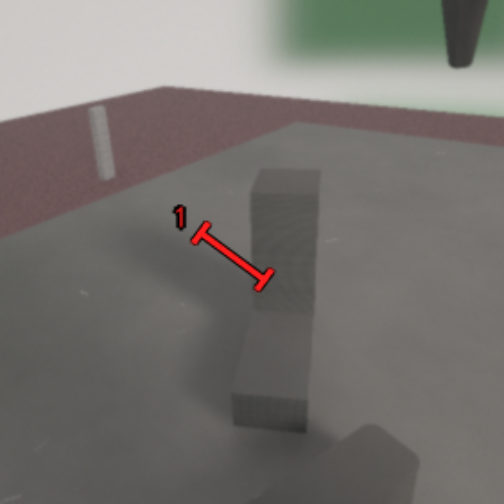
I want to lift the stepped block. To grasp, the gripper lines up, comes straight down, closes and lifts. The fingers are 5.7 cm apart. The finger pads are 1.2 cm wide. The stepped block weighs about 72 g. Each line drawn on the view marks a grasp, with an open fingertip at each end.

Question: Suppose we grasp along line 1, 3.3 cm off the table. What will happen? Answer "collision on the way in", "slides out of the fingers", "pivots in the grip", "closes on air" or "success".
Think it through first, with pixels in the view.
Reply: Open fingertips: [200, 232] and [264, 279]
Way in: a finger hits the stepped block at [274, 193].
Answer: collision on the way in
